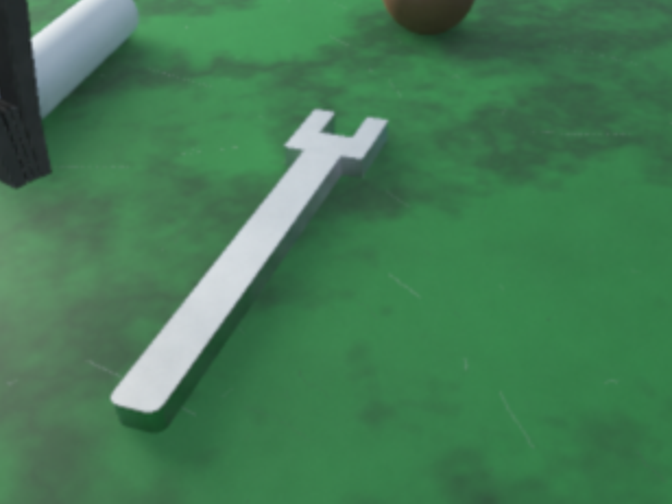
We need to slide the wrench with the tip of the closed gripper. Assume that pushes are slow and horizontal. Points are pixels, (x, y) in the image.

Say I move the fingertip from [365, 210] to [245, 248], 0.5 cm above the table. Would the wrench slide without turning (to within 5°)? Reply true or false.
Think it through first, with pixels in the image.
In the image, it goes mostly left.
The center of mass is at [277, 224].
The push's line passes below the center of mass.
Pushing left, below the center of mass, turns it clockwise.
Answer: false
